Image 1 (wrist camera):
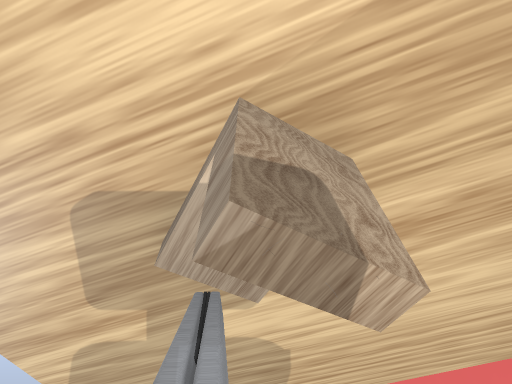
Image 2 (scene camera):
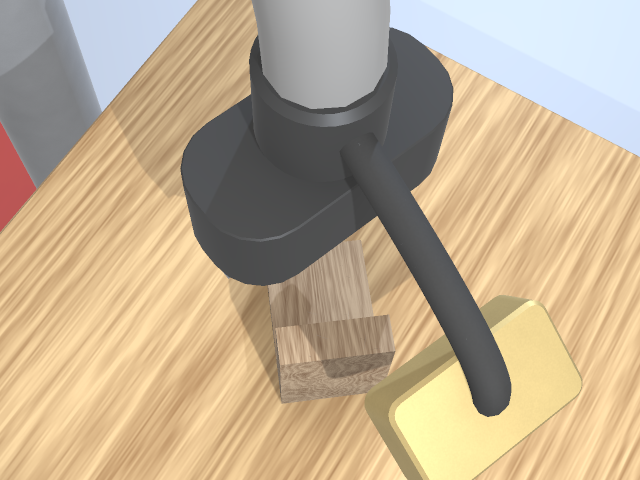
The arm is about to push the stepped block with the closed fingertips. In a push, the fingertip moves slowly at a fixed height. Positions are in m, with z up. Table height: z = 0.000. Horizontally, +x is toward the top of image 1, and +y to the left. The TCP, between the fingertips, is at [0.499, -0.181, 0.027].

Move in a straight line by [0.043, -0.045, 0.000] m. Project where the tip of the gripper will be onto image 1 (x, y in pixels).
[337, 213]

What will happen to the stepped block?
It slides, and turns counterclockwise by about 15° (seen from above).

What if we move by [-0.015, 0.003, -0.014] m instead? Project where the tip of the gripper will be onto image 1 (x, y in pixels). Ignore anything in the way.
[209, 299]

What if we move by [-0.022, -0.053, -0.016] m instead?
[328, 305]

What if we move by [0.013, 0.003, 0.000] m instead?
[197, 279]

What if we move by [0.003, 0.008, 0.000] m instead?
[188, 298]

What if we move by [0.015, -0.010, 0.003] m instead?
[232, 282]
